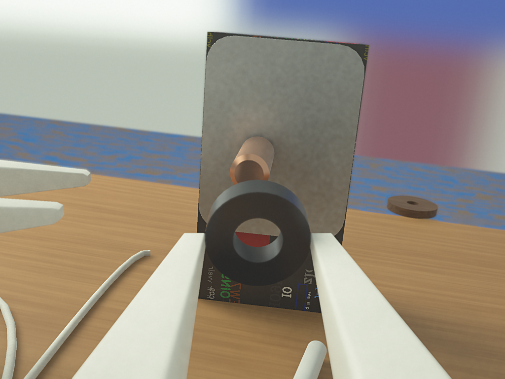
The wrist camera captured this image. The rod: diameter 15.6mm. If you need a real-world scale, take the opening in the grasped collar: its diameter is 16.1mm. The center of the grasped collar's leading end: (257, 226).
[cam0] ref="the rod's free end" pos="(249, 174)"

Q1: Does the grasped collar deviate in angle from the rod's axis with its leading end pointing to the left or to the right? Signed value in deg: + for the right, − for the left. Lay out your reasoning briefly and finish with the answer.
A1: Leading end at (257, 226)
10 mm back along its center line: (257, 240)
If it were straight, that would be at (255, 236)
The difference has a component of 3.7 px to the right
At about 3.11 px/mm, that's 3.7 / 3.11 = 1.2 mm
Its tail end leans asin(1.2 / 10) = 7° that way, so its leading end points to the left
So: -7

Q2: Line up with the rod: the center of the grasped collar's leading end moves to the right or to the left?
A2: left

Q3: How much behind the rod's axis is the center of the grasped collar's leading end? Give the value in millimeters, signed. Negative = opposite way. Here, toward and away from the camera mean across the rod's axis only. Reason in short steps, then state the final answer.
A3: Leading end at (257, 226), rod at (249, 174)
Gap along the axis ≈ 32.1 mm
Pushed straight on, it lands at (264, 198)
Its miss has a component of 17.9 px away from the viewer
Scale that way ≈ 2.43 px/mm
Offset = 17.9 / 2.43 = 7.4 mm
So: 7.4
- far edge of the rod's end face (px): (244, 187)
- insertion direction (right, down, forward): [0.09, -0.28, 0.95]
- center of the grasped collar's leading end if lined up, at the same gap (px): (239, 198)
